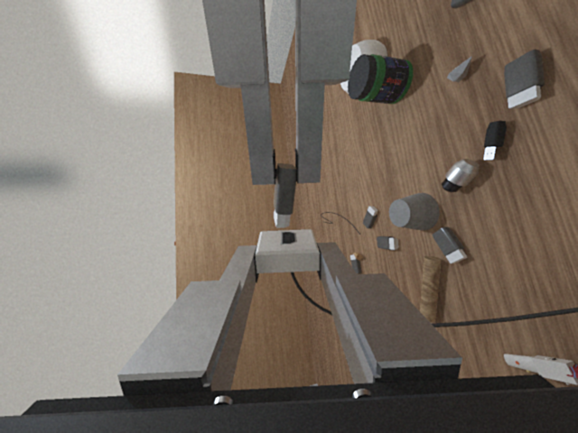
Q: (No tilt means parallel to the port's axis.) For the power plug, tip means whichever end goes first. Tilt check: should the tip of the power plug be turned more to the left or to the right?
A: right
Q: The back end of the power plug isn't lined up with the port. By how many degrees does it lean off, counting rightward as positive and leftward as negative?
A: +7°
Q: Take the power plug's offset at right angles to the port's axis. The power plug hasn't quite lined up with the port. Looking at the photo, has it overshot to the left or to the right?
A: It has overshot to the left.
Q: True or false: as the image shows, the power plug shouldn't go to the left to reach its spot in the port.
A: True
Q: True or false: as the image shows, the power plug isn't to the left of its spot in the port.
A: False
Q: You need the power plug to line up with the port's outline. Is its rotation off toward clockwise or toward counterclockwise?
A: It's off toward counterclockwise.
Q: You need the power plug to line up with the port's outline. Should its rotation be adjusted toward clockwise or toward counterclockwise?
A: It should be adjusted toward clockwise.
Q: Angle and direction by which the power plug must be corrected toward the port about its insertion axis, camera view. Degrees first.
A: 7° clockwise
